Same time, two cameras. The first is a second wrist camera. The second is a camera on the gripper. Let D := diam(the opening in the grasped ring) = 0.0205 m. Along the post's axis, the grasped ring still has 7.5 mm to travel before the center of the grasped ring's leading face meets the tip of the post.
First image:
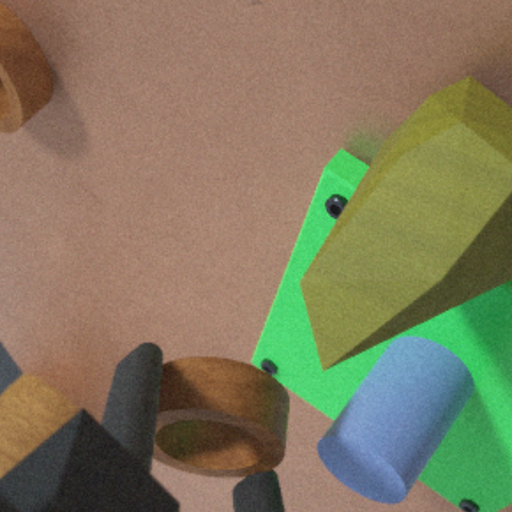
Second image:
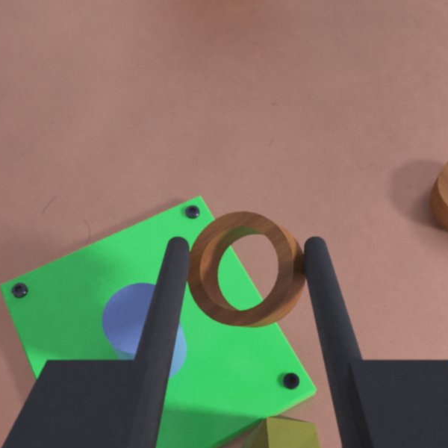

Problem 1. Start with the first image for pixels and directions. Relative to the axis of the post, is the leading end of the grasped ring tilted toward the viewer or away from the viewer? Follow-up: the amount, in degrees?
Away, 6 degrees

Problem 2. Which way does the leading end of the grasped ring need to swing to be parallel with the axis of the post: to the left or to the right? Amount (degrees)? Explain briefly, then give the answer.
Leading end at [217, 395]
10 mm back along its center line: [210, 441]
If it were straight, that would be at [186, 433]
The difference has a component of 24.5 px to the right
At about 5.32 px/mm, that's 24.5 / 5.32 = 4.6 mm
Its tail end leans asin(4.6 / 10) = 27° that way, so its leading end points to the left
Final answer: Right, 27 degrees

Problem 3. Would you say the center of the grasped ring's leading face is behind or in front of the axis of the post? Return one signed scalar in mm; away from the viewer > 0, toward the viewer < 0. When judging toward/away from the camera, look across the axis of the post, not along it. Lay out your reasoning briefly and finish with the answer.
The first image: leading end at [217, 395], post at [360, 470]
The second image: leading end at [254, 273], post at [139, 317]
Let g be the gap along the axis, d the offset away from the first image's camera, and s the offset to the right in the first image
s ≈ -31.0 mm
In the first image it looks 3.3 mm out along the axis: 0.9 g + 0.43 d + 0.05 s = 3.3
In the second image it looks -1.1 mm out along the axis: 0.39 g + 0.92 d - 0.01 s = -1.1
Solving: g = 7.7 mm, d = -4.8 mm
Final answer: -4.8
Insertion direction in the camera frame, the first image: [0.59, -0.72, 0.36]
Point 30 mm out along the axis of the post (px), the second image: [119, 267]
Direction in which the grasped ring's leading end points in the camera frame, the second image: [0.37, 0.15, 0.92]
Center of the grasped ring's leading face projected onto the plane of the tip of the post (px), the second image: [253, 285]
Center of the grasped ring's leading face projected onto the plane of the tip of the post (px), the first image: [239, 368]

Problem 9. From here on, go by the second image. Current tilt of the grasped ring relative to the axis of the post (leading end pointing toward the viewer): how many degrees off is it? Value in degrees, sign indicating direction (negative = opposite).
-14

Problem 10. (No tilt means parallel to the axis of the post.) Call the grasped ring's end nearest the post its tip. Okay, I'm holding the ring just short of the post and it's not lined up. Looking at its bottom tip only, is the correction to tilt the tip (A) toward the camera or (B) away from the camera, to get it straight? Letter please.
A
